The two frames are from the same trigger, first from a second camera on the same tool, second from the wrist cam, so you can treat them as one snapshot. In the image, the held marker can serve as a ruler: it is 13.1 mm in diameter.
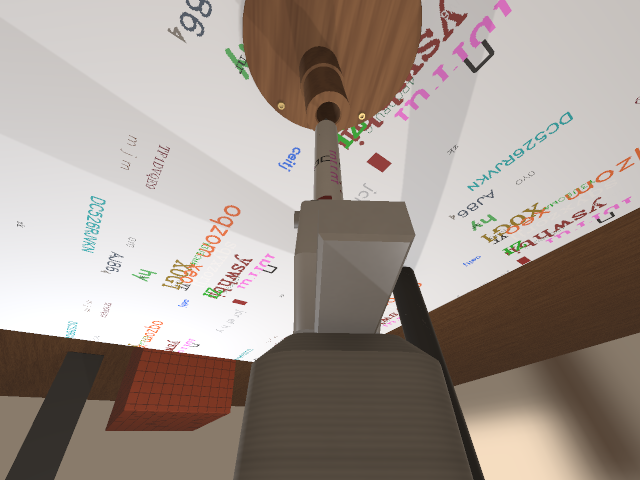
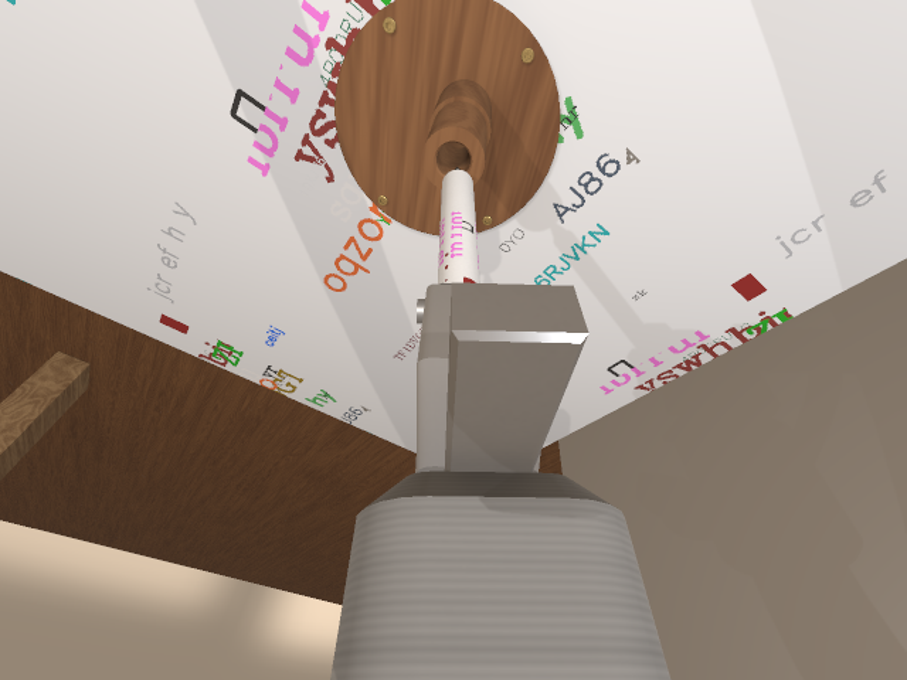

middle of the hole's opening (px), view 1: [328, 114]
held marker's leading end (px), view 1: [325, 119]
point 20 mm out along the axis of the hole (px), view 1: [331, 130]
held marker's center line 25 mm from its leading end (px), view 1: [326, 138]
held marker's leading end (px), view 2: [457, 168]
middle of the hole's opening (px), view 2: [453, 161]
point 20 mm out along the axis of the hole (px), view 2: [449, 179]
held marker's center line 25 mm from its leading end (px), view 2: [457, 195]
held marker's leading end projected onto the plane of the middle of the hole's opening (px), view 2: [458, 162]
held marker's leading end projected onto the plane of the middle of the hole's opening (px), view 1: [324, 113]

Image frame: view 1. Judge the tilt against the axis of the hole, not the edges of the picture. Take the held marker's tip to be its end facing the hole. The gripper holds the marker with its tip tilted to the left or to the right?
The tip is tilted to the right.

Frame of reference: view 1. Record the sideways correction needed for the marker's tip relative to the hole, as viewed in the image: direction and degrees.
Left, 4°

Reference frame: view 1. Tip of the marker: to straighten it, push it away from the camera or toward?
Toward

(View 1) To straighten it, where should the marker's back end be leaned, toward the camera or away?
It should be leaned away from the camera.

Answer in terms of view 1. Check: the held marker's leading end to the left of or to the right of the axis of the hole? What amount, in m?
0.0022 m left

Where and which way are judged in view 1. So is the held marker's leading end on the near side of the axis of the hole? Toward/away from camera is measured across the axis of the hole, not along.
yes

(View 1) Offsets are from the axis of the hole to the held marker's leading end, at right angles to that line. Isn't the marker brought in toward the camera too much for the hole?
Yes
